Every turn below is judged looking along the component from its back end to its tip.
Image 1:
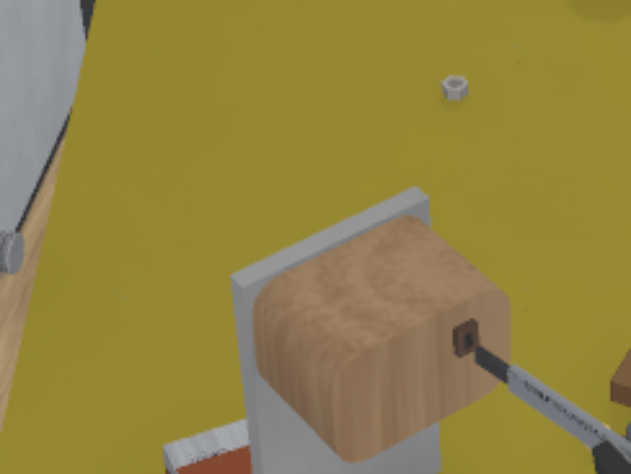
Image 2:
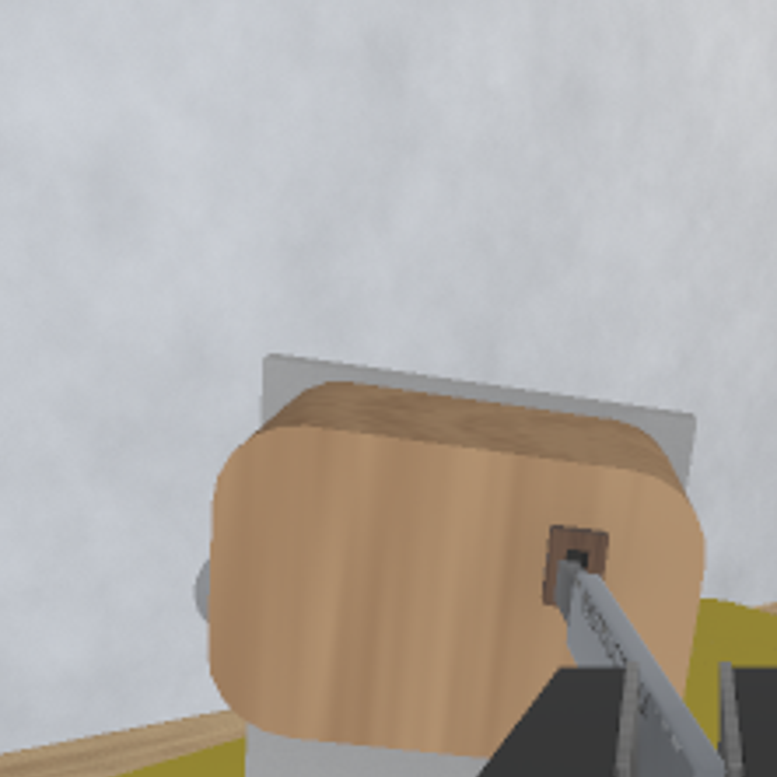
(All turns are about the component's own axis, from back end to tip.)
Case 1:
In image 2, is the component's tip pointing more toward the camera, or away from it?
away
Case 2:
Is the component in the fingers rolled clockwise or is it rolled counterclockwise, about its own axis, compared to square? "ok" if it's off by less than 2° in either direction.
clockwise
